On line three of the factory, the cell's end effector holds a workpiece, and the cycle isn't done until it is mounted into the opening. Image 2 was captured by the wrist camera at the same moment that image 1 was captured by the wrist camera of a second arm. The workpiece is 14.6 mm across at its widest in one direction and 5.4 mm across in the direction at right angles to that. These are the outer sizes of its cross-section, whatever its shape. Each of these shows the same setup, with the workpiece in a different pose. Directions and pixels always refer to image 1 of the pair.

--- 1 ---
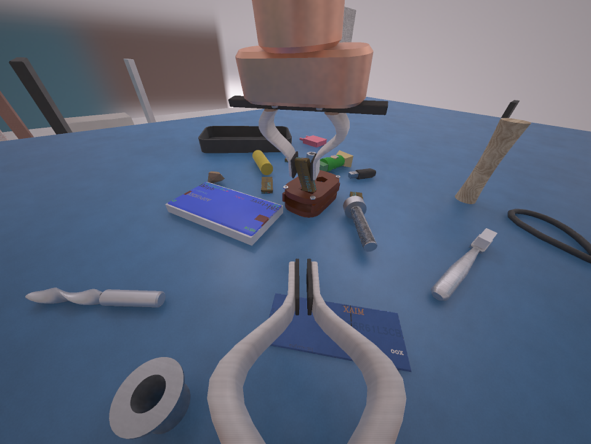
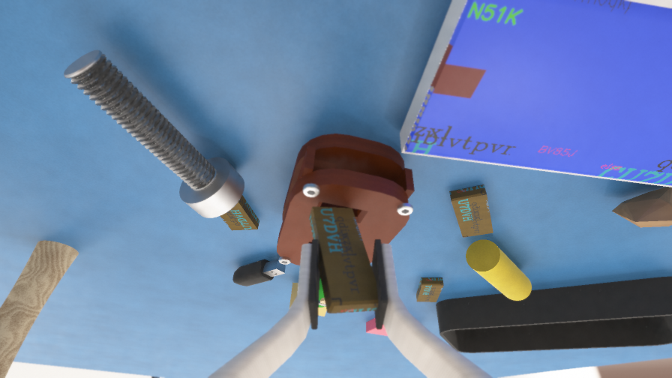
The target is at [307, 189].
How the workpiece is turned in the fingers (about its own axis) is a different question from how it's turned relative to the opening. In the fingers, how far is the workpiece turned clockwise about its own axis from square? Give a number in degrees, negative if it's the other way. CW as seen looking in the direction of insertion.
15.2
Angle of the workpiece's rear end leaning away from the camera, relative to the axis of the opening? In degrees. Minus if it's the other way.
-6.9
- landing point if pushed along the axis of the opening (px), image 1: [309, 192]

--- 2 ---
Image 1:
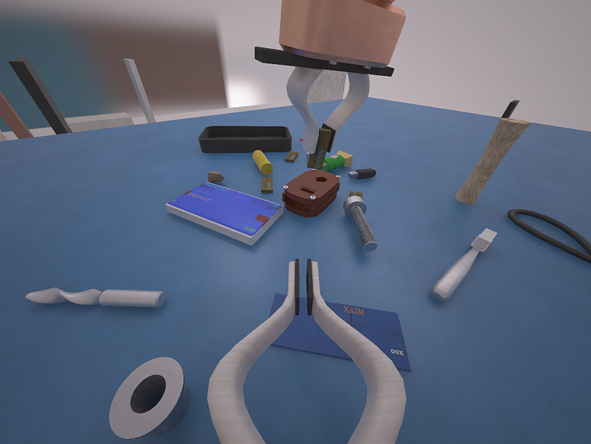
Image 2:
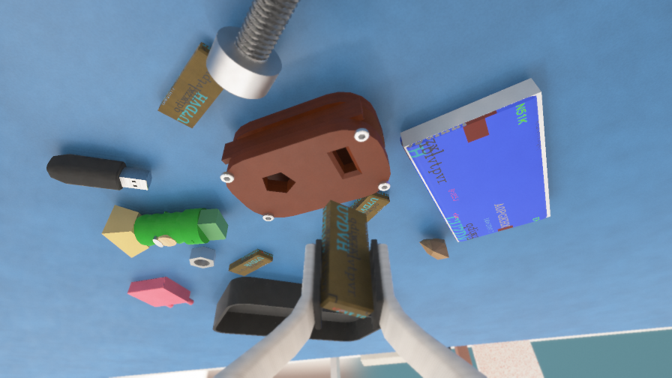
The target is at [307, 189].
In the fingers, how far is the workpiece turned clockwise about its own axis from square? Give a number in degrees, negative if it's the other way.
29.9
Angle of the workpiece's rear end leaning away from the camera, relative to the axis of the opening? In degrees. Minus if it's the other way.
-4.3
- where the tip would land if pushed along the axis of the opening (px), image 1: [311, 191]

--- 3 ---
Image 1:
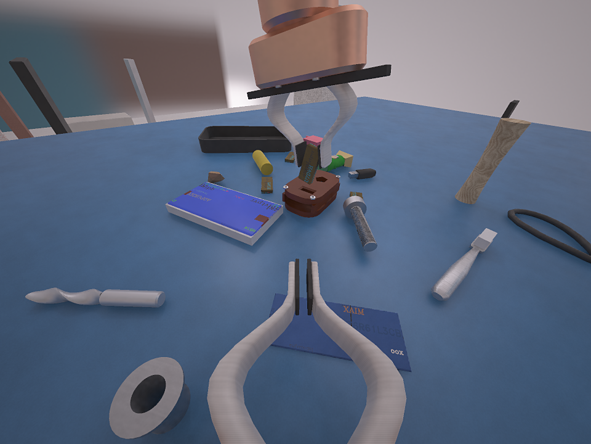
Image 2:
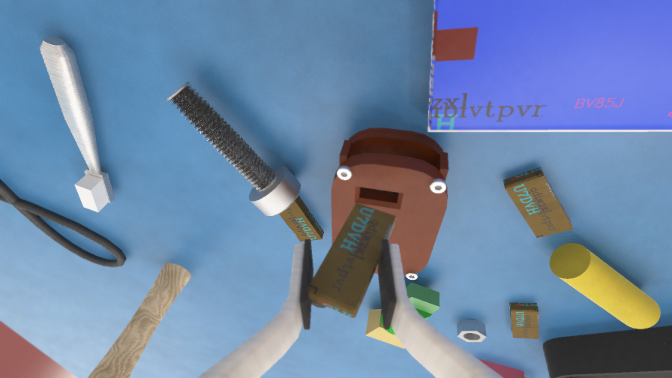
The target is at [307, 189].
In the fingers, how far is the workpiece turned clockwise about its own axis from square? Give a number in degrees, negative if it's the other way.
-0.2
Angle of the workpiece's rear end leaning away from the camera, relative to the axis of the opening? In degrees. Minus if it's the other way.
-6.1
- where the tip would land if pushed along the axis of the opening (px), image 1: [304, 191]

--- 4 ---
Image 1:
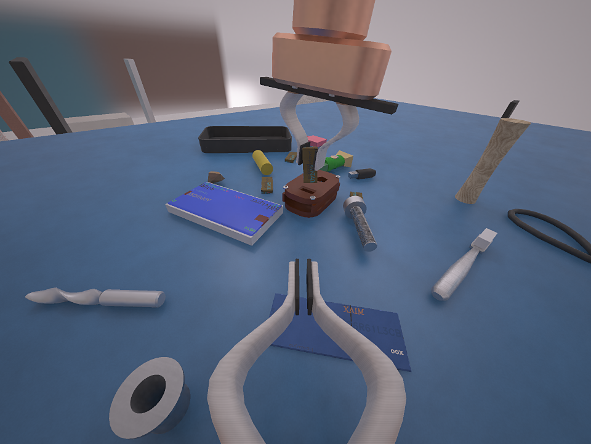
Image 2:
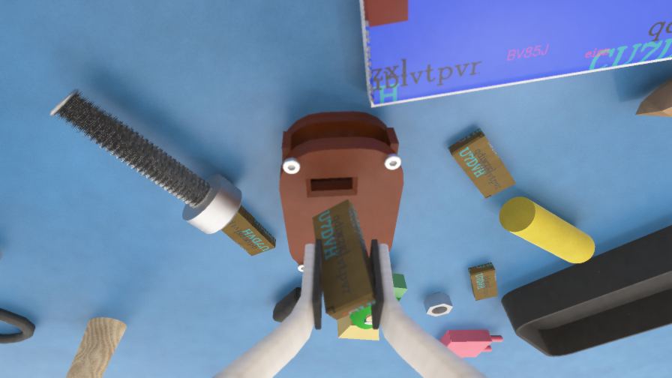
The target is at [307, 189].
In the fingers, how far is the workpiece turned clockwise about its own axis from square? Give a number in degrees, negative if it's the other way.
-30.0
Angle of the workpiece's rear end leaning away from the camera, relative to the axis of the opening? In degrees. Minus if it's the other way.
2.1
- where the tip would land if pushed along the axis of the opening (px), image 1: [309, 188]

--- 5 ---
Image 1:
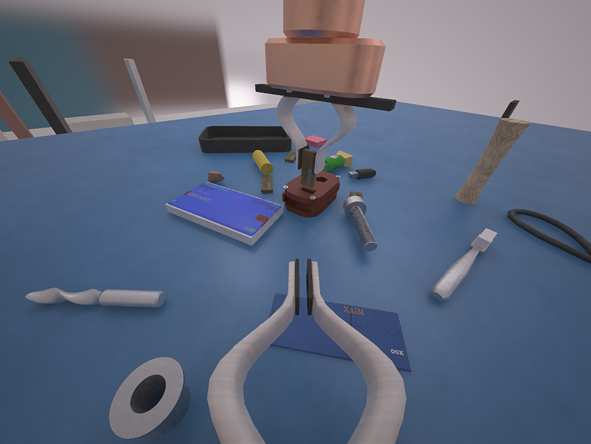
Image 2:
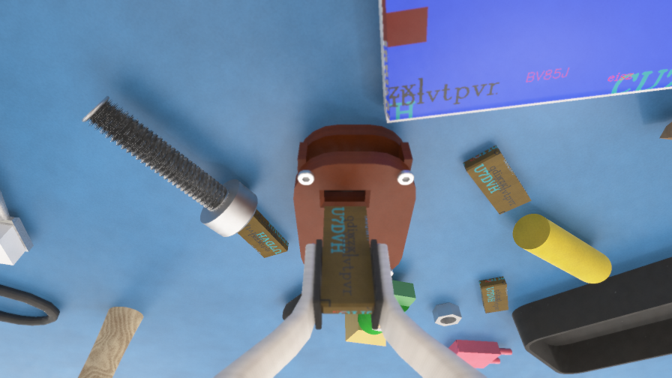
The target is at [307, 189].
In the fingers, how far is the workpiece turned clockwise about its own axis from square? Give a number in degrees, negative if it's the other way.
0.0
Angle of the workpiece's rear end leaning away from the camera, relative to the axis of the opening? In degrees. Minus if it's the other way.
0.0
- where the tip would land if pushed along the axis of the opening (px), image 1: [307, 189]

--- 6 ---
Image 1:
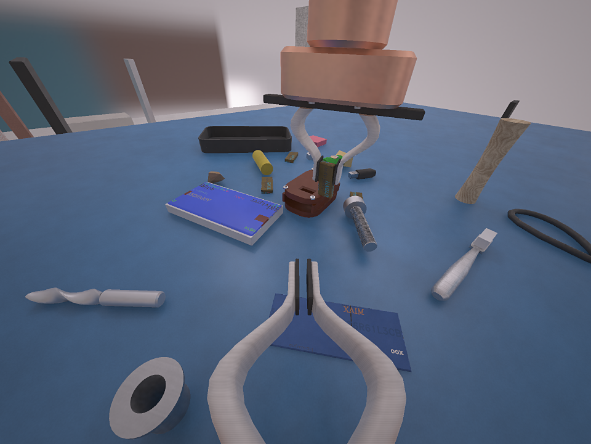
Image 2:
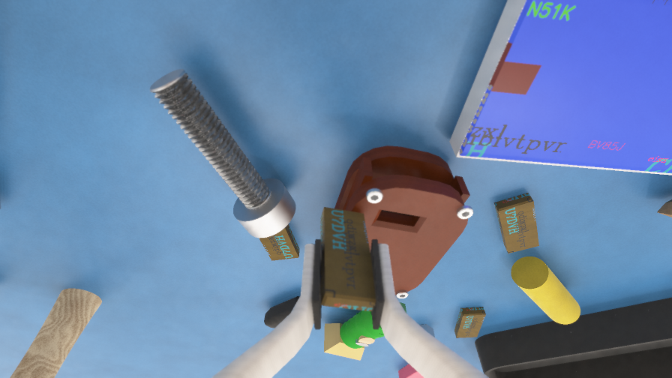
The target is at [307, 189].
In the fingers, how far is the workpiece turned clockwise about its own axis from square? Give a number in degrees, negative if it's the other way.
14.3
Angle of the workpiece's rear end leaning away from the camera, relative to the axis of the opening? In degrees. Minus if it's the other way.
-6.9
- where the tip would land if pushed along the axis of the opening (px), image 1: [325, 196]
